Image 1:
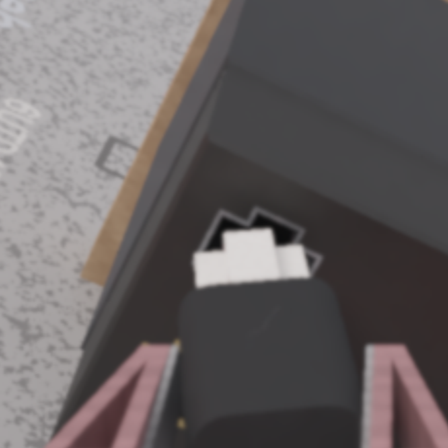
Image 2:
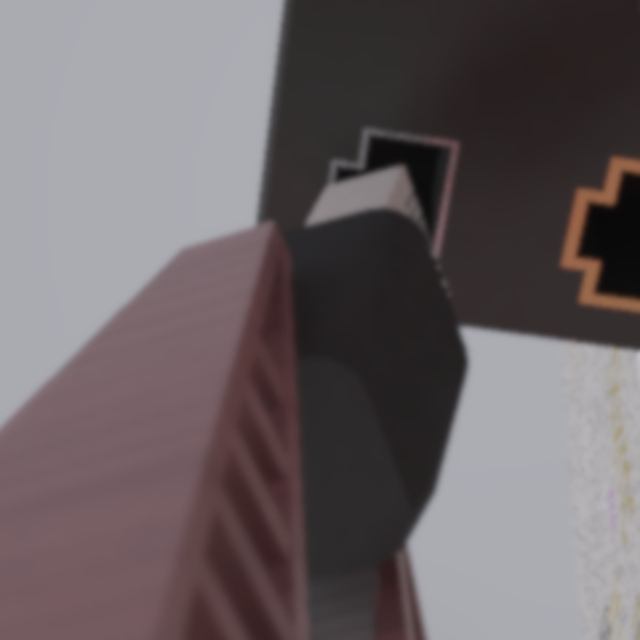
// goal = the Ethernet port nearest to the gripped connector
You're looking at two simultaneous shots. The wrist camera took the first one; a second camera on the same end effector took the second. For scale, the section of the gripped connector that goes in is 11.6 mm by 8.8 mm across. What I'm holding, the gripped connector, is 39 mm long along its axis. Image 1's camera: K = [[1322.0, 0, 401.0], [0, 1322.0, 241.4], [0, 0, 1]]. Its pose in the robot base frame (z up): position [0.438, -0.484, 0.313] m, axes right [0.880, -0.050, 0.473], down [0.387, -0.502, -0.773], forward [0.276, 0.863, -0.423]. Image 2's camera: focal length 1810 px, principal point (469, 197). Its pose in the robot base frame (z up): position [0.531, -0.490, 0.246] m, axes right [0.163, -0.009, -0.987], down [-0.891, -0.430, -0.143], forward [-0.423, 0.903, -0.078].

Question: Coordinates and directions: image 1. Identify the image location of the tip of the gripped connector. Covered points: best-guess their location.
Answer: (249, 275)
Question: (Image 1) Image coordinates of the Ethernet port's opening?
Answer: (257, 259)
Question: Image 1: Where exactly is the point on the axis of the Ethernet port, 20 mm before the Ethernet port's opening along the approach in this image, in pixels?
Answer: (238, 357)
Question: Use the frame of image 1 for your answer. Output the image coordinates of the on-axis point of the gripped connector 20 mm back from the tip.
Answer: (263, 365)
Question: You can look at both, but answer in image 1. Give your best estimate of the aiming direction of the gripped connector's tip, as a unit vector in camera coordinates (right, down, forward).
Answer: [-0.17, -0.41, 0.89]
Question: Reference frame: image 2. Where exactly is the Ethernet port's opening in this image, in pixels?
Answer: (400, 203)
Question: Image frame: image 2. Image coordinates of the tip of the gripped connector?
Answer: (389, 239)
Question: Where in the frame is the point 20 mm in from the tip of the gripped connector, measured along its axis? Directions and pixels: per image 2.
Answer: (344, 344)
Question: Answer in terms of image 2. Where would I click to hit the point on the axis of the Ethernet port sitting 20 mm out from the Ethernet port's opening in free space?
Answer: (391, 334)
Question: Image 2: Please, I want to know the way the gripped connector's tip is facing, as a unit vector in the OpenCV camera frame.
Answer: [0.12, -0.35, 0.93]
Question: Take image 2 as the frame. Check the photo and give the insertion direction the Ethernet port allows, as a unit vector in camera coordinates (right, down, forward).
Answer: [0.00, -0.48, 0.88]
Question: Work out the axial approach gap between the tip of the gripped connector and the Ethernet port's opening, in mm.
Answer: 5.1
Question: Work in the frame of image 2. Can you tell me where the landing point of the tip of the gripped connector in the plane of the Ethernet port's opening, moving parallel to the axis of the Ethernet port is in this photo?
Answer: (391, 208)
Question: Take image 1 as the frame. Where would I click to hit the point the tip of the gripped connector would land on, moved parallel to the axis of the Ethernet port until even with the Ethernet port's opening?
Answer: (254, 253)
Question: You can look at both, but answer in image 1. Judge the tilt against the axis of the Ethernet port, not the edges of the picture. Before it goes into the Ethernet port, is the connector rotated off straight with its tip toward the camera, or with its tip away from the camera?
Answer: It's rotated with its tip away from the camera.
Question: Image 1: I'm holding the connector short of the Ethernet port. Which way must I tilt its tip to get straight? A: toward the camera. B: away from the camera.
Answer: A
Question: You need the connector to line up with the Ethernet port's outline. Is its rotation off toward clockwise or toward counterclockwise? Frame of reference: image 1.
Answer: It's off toward counterclockwise.
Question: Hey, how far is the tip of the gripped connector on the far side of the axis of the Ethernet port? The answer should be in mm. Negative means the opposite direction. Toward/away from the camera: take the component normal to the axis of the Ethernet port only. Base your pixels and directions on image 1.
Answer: -0.8
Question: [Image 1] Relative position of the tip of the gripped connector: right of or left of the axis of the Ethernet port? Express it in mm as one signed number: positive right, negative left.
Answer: -0.5
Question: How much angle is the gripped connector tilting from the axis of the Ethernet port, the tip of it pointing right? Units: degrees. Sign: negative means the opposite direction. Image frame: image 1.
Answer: -9
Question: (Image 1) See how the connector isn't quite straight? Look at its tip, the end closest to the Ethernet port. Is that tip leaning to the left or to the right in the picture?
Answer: Left
